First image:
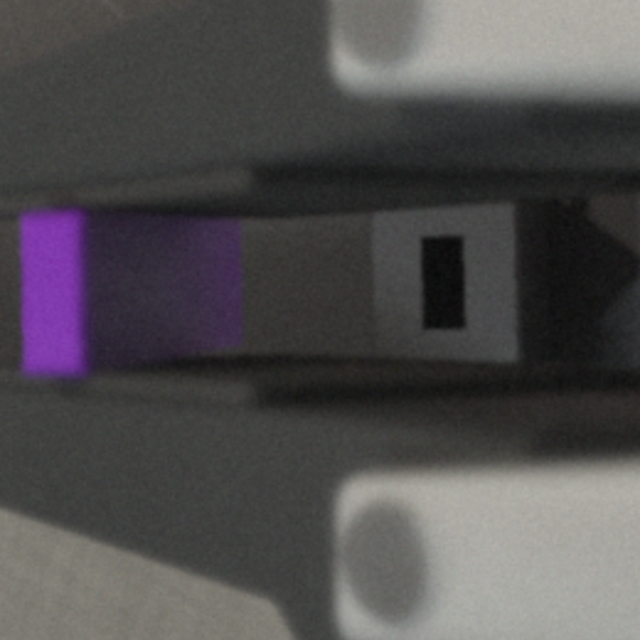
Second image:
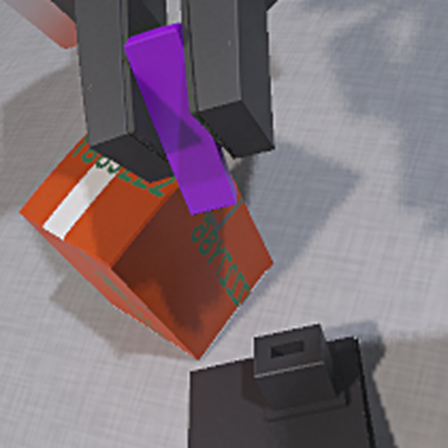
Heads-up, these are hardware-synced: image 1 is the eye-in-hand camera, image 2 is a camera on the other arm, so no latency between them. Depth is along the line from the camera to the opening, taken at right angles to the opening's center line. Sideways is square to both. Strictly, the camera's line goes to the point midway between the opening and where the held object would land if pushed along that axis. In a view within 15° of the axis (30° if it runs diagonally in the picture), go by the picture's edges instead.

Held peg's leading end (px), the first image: (217, 283)
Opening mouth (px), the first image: (443, 282)
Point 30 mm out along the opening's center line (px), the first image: (366, 285)
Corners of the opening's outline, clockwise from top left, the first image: (420, 236), (463, 234), (466, 329), (422, 330)
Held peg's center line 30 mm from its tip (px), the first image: (77, 292)
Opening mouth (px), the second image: (287, 349)
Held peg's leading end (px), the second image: (214, 204)
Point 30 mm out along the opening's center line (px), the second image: (251, 265)
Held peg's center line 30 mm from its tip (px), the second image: (159, 55)
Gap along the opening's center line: 51.1 mm
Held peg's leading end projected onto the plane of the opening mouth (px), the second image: (286, 365)
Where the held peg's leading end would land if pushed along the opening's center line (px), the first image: (384, 279)

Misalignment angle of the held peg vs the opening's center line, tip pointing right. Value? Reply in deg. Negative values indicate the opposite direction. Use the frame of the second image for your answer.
-1

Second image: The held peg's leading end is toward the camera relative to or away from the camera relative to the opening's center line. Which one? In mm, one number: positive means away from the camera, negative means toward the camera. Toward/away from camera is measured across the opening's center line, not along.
-4.6

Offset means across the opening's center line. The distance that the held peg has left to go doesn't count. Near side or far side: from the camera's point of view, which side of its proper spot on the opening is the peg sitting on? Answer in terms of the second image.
Near side

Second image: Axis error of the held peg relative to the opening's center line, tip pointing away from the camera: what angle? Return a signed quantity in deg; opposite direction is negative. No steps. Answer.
-3

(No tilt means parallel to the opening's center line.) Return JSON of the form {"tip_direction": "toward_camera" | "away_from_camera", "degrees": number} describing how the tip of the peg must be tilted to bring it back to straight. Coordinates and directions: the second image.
{"tip_direction": "away_from_camera", "degrees": 3}

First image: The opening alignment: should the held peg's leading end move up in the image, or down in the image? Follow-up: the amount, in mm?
Down, 0.3 mm
